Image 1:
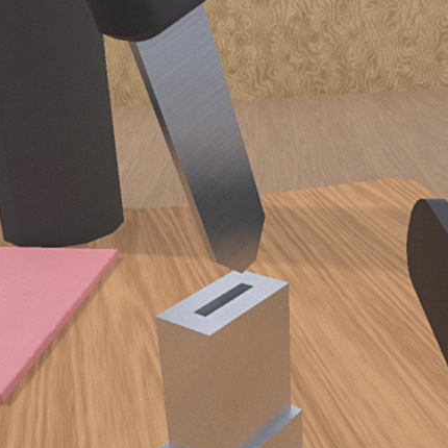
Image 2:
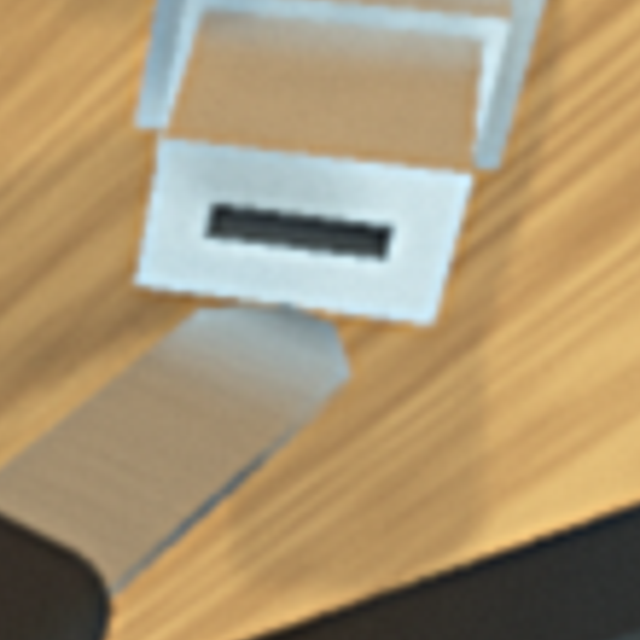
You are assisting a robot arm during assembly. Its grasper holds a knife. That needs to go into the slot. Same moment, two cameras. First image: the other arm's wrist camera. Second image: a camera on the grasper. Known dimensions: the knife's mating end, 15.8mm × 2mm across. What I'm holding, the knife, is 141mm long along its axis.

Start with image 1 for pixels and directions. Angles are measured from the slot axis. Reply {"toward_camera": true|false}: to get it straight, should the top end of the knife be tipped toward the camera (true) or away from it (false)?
{"toward_camera": false}
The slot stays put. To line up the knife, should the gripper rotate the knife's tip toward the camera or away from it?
Rotate the tip 17° toward the camera.
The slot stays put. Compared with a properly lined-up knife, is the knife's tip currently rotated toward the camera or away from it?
The tip is rotated 17° away from the camera.
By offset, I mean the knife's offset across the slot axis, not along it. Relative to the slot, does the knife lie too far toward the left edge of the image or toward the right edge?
It lies too far toward the right edge.
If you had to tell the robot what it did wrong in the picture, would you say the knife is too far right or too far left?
I'd say it's too far right.
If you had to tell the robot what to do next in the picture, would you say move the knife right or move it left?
I'd say move it left.
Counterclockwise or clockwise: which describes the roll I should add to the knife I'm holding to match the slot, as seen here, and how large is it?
Counterclockwise, 6°.
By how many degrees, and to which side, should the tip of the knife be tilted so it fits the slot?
12° to the left
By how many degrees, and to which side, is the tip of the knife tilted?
12° to the right
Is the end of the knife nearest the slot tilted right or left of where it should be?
right
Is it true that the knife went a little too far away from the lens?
No
